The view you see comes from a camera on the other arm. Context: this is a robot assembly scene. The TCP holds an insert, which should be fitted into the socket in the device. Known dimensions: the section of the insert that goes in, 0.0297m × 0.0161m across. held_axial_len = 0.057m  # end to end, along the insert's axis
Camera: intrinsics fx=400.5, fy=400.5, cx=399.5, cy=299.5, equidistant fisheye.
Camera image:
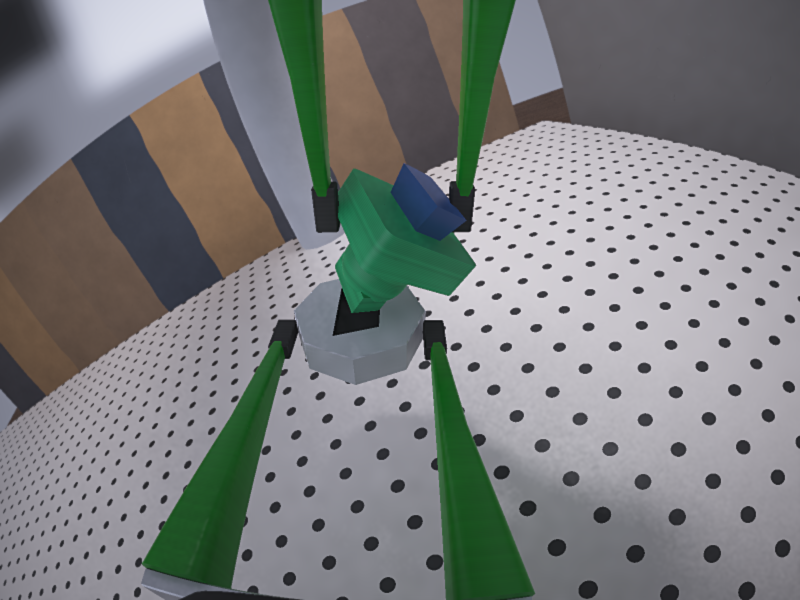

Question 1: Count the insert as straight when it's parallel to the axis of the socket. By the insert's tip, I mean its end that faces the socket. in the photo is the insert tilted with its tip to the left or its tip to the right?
left
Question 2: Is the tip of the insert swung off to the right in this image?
No.
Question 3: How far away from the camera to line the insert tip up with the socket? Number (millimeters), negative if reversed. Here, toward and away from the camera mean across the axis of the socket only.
-2.2
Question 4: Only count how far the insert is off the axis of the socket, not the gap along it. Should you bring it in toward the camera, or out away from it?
In toward the camera
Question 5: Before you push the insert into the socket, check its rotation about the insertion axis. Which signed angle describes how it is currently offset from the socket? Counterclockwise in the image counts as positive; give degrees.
+24.1°
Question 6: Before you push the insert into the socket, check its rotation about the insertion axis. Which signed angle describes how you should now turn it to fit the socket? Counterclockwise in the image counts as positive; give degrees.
-24.1°
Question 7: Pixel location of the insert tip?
(357, 292)
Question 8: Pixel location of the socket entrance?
(358, 310)
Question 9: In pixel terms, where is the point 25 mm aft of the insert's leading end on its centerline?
(387, 250)
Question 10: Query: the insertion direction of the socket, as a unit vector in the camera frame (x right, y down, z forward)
[0.00, 0.79, 0.62]
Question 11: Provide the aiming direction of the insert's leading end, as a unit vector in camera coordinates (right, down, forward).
[-0.56, 0.68, 0.47]
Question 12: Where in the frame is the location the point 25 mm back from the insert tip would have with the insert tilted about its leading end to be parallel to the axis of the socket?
(353, 243)
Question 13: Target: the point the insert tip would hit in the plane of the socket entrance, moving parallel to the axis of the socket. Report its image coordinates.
(358, 307)
